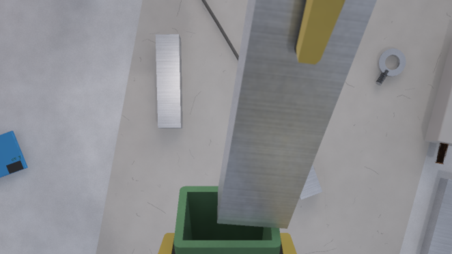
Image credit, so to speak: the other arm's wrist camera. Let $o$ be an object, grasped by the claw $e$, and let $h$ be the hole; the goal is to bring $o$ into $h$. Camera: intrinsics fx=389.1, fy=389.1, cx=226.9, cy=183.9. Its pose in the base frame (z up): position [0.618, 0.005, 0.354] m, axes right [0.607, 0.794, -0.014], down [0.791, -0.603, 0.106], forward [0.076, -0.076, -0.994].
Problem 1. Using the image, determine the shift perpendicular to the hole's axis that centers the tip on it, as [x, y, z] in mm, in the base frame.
[-4.6, -5.9, 0.1]

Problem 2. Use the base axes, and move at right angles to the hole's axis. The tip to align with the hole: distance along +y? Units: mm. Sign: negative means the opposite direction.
-5.9

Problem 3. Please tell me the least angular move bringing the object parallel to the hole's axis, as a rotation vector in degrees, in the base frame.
[3, -3, 5]

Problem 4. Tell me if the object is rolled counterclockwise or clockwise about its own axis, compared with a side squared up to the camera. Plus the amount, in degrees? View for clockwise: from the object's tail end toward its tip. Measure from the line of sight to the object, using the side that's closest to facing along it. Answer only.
14 deg counterclockwise

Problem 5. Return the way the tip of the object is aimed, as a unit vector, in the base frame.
[0.52, -0.56, -0.64]

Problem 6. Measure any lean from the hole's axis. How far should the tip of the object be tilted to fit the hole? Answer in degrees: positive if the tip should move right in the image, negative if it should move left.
+7°

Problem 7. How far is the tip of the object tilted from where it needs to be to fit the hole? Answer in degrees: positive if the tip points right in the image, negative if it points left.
-7°
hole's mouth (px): [227, 214]
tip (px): [251, 208]
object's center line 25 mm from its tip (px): [267, 147]
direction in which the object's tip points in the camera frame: [-0.12, 0.68, 0.72]
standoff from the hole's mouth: 3.3 mm
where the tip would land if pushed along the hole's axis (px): [251, 214]
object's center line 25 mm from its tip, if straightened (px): [255, 146]
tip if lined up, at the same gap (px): [227, 207]
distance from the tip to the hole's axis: 7.5 mm
